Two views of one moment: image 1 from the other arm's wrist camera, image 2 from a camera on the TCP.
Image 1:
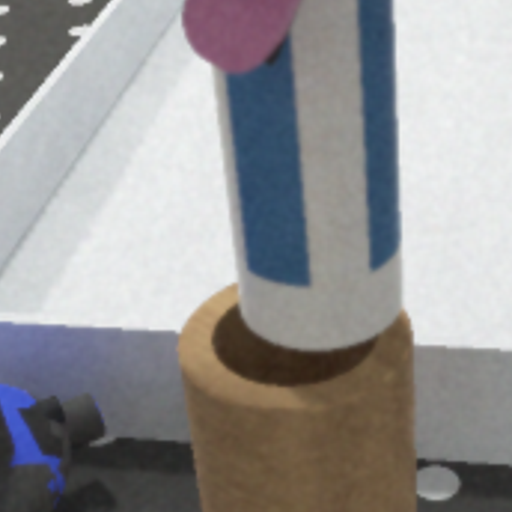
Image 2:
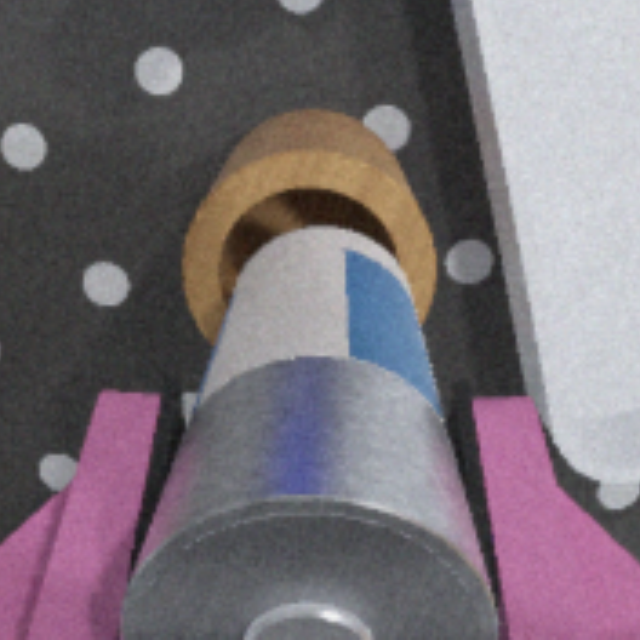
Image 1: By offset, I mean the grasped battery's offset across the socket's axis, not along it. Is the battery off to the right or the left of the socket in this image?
The right
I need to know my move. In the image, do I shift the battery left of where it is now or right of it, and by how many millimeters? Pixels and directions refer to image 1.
Left of it, 3.8 mm
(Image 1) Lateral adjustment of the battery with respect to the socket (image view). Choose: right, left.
Left
